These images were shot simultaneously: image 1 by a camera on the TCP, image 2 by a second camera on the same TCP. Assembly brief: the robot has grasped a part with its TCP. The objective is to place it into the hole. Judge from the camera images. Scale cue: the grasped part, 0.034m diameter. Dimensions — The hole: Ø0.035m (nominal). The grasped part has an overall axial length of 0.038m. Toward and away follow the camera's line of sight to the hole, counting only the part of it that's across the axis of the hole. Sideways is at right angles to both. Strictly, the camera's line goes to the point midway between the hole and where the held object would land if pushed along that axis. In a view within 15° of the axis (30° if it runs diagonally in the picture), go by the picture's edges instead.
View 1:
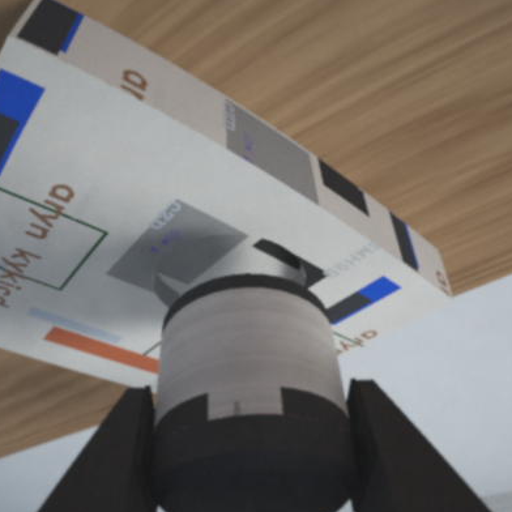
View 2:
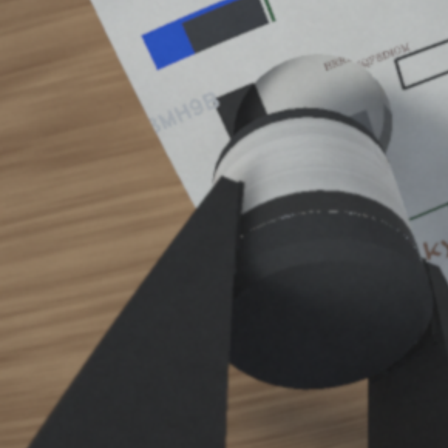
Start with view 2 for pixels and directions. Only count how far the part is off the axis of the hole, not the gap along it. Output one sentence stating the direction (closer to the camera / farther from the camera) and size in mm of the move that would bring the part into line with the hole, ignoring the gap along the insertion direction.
Move it 1 mm closer to the camera.
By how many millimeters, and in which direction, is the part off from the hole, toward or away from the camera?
1 mm away from the camera
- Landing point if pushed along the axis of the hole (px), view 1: (243, 269)
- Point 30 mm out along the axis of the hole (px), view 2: (349, 200)
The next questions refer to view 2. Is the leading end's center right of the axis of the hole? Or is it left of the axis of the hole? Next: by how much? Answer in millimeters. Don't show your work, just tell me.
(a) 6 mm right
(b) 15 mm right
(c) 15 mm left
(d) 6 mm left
d
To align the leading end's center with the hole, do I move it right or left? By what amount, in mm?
Right, 6 mm
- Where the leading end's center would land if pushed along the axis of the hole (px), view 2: (289, 147)
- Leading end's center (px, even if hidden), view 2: (301, 178)
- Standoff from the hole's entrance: 15 mm
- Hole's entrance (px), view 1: (229, 284)
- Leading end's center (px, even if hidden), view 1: (246, 327)
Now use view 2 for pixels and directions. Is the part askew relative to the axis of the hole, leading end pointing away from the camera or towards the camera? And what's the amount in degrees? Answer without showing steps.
Towards, 6°
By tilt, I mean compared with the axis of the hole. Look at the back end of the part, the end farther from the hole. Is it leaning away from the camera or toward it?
Away
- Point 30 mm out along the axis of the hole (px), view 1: (232, 407)
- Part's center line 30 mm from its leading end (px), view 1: (253, 462)
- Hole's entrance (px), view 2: (314, 132)
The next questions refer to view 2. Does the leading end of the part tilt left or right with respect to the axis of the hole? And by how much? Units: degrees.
Right, 8°
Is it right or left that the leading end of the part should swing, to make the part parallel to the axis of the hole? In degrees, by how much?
Left, 8°
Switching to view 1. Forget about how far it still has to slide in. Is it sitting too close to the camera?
Yes
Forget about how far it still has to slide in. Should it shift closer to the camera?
No
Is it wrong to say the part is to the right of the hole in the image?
No
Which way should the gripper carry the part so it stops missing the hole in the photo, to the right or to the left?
It should carry it to the left.
